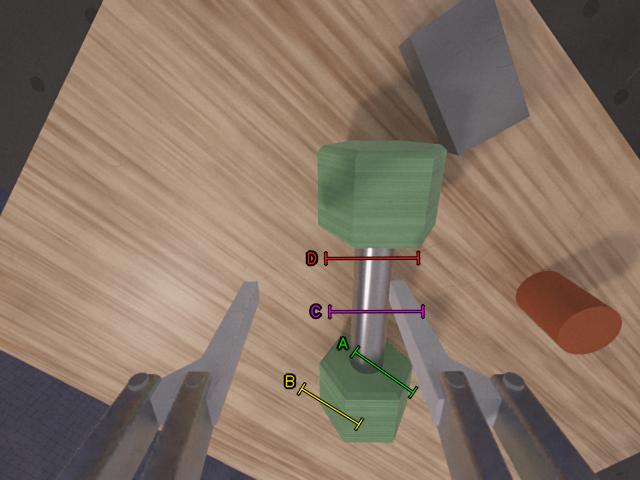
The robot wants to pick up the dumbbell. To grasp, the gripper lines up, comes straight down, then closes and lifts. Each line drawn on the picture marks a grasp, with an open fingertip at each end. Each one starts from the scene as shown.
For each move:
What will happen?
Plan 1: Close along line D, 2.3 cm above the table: It swings in the fingers, since they grip too far from its center of mass.
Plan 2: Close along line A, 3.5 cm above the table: A finger hits the dumbbell on the way in.
